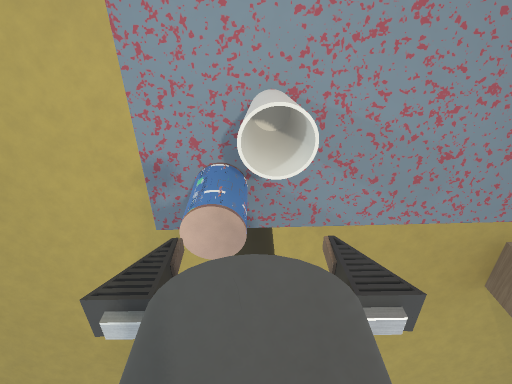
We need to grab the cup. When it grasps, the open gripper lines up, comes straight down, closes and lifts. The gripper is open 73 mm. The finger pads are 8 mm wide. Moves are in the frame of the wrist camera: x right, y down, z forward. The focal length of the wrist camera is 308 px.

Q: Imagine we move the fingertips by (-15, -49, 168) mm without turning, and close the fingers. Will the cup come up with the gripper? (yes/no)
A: no

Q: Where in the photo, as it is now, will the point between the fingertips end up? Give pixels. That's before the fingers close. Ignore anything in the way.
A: (240, 171)
